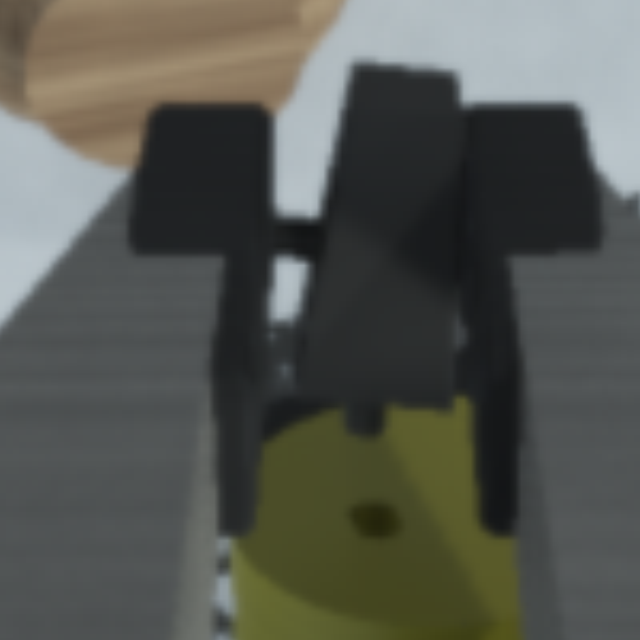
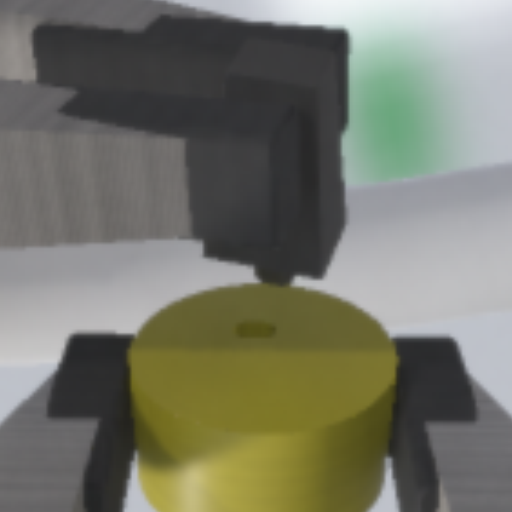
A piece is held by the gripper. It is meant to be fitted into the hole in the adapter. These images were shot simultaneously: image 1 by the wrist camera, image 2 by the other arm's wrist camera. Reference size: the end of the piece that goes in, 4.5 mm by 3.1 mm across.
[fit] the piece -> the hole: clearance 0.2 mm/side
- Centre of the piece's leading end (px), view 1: (364,422)
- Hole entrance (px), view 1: (375,519)
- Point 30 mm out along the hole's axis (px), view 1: (368,137)
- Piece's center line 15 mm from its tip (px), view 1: (388,231)
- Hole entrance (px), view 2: (254,330)
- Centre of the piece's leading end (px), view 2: (274,276)
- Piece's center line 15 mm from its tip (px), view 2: (278,158)
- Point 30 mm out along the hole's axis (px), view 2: (256,70)
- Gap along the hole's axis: 6.9 mm
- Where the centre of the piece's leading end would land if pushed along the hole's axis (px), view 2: (273,329)
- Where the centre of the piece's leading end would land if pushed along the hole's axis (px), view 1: (365,503)
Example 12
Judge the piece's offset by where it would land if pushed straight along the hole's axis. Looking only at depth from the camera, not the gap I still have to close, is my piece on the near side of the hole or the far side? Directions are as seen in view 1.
It's on the far side.
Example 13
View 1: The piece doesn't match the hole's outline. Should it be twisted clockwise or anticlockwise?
anticlockwise
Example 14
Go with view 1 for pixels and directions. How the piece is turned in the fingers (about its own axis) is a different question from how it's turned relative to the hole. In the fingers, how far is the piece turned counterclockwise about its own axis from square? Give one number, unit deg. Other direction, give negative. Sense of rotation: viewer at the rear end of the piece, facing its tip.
0
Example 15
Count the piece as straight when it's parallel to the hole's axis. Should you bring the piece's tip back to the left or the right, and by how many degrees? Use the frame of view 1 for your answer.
The right, 7°
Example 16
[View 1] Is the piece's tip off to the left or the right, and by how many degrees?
The left, 7°
